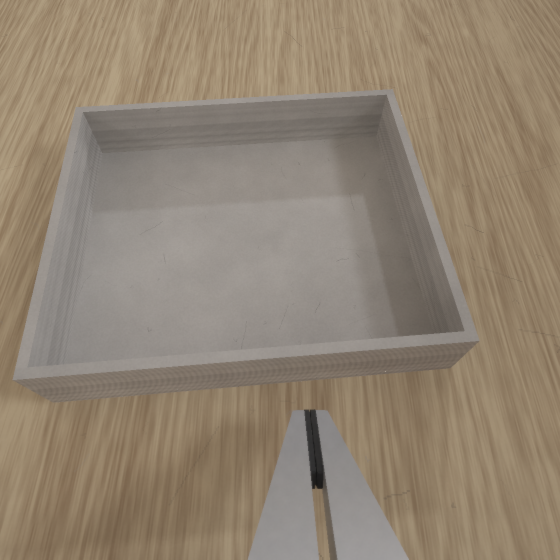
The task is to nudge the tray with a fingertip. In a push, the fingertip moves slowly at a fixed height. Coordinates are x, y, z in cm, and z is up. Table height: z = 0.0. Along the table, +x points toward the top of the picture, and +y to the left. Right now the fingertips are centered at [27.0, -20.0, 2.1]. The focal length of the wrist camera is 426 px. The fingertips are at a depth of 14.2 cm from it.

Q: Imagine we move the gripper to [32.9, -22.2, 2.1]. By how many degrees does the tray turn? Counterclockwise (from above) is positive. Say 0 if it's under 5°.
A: 18

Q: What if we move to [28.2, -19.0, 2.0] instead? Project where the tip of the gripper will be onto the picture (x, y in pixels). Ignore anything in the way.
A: [279, 383]

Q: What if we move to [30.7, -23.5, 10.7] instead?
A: [498, 137]
